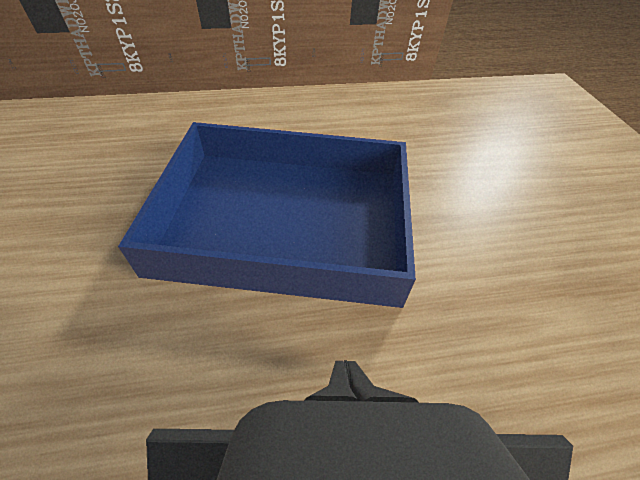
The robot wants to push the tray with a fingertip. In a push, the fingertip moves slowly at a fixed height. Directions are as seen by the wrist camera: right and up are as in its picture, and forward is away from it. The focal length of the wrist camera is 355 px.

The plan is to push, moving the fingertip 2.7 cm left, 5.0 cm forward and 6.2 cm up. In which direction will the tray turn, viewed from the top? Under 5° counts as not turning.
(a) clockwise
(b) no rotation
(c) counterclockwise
b

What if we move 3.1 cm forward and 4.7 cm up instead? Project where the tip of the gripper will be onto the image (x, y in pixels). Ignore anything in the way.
[340, 268]

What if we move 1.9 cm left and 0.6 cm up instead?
[304, 359]
